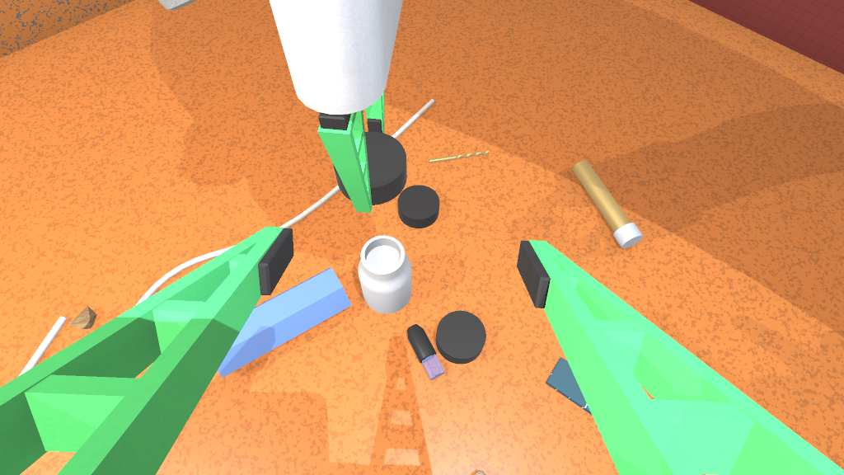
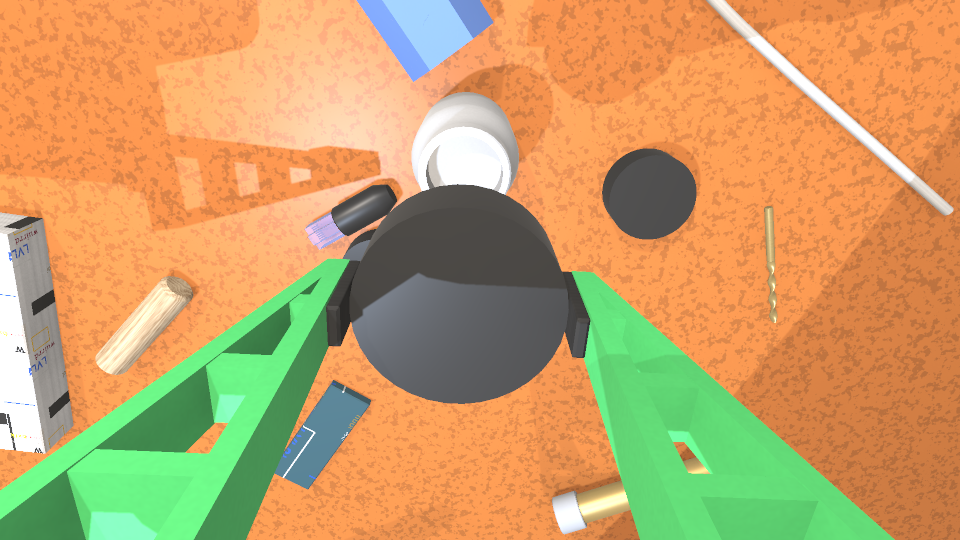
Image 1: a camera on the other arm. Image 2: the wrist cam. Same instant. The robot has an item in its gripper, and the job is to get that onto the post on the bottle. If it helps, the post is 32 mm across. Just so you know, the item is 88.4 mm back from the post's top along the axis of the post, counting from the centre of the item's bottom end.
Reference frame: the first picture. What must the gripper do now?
It's lined up and straight, so guide it straight on.
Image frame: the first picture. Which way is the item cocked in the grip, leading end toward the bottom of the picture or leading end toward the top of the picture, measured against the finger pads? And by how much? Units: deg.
0.3° down
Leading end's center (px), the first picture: (372, 177)
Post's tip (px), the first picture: (382, 253)
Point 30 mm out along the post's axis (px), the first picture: (380, 232)
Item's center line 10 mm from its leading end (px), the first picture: (370, 165)
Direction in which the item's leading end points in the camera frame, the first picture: [-0.01, 0.51, 0.86]
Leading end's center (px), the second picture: (460, 277)
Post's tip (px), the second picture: (464, 174)
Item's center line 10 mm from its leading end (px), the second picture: (459, 299)
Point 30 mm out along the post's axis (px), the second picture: (463, 199)
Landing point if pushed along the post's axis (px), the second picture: (465, 173)
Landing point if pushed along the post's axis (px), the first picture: (382, 253)
